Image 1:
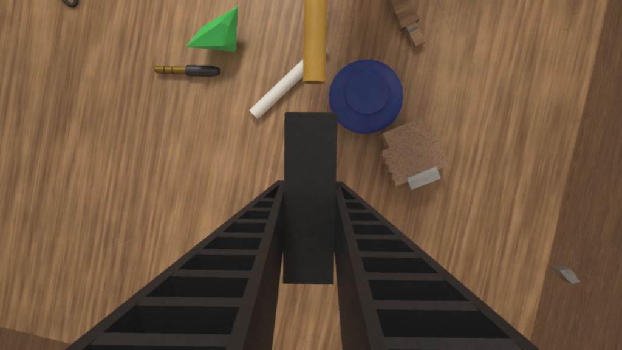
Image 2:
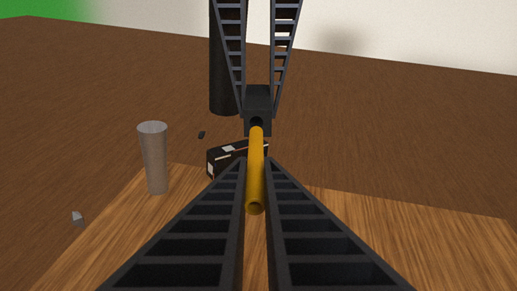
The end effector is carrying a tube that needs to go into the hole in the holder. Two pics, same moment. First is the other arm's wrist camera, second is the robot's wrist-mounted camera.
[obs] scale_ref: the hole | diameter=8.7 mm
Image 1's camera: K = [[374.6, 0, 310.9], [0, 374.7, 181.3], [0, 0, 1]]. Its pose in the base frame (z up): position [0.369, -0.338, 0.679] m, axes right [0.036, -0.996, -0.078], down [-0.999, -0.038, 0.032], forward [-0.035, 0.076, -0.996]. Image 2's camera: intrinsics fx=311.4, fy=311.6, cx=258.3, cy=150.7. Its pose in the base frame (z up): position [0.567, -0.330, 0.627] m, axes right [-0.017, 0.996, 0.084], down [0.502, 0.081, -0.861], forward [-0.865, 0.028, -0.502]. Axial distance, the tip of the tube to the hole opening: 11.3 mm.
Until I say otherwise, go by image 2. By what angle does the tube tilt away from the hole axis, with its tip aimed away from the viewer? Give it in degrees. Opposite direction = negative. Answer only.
0.0
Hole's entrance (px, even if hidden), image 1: [313, 114]
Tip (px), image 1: [314, 82]
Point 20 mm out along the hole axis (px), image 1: [314, 56]
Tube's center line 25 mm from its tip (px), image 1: [315, 10]
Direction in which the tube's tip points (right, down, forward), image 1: [-0.02, 1.00, 0.10]
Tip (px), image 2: [256, 132]
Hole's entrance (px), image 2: [256, 122]
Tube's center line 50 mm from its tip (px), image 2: [255, 175]
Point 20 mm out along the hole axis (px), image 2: [256, 135]
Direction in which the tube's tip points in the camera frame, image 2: [0.00, -0.45, 0.89]
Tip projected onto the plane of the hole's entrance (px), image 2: [256, 125]
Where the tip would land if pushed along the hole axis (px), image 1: [313, 114]
